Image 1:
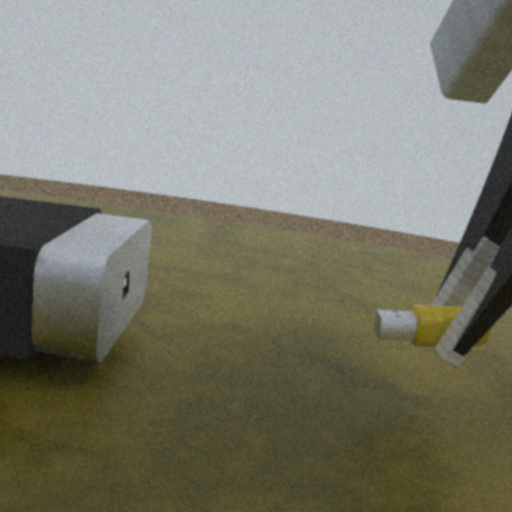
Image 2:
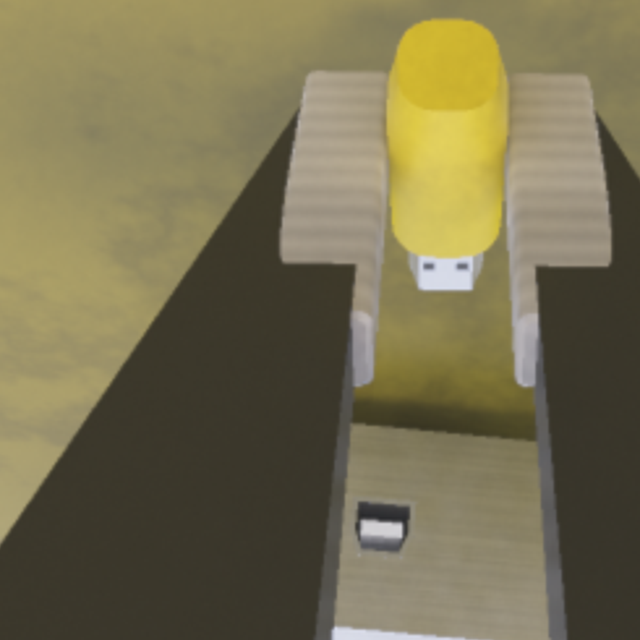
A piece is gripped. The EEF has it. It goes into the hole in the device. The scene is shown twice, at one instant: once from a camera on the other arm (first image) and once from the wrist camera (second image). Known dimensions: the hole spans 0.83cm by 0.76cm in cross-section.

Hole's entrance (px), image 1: [126, 284]
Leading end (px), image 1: [377, 323]
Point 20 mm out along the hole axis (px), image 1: [187, 293]
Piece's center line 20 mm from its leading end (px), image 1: [436, 326]
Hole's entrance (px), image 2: [382, 527]
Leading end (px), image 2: [445, 260]
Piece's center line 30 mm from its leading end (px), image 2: [447, 110]
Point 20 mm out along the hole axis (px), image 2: [389, 475]
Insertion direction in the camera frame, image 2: [-0.09, 0.61, 0.78]
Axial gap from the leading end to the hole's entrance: 80.9 mm
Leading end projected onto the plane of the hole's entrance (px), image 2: [398, 531]
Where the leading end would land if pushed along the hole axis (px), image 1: [124, 285]
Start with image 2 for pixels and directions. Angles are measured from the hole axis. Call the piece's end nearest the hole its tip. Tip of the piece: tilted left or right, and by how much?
Right by 4.3°
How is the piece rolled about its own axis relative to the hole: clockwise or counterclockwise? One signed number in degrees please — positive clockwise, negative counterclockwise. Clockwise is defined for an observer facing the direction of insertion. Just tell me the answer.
-3.2
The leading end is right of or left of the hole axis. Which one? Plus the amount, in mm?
Right, 2.6 mm
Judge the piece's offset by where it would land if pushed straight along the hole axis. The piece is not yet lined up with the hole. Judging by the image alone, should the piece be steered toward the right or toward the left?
Toward the left
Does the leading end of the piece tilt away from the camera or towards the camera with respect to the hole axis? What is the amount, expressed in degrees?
Away, 5.0°
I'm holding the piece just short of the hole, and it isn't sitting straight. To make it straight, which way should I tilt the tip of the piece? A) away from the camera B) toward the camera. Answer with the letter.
B
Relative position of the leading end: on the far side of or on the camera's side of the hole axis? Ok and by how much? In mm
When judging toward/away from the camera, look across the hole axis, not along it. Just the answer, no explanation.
Camera's side, 0.3 mm
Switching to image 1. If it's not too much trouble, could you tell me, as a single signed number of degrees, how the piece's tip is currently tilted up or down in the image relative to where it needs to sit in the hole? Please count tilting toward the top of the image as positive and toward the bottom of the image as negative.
-5.9°
